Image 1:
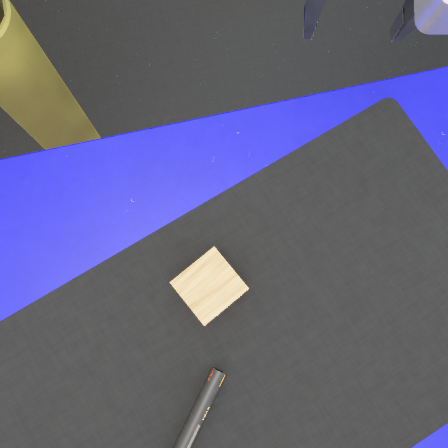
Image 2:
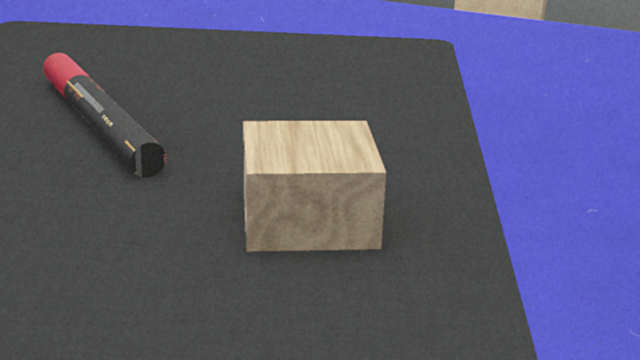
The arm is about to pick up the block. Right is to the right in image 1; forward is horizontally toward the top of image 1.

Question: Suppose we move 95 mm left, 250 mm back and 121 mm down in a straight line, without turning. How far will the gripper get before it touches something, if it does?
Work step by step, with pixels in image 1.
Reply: Path of the gripper's tip: [351, 34] to [224, 367]
Height above the table: 144 mm to 23 mm
Nothing is in the way.
Answer: All the way
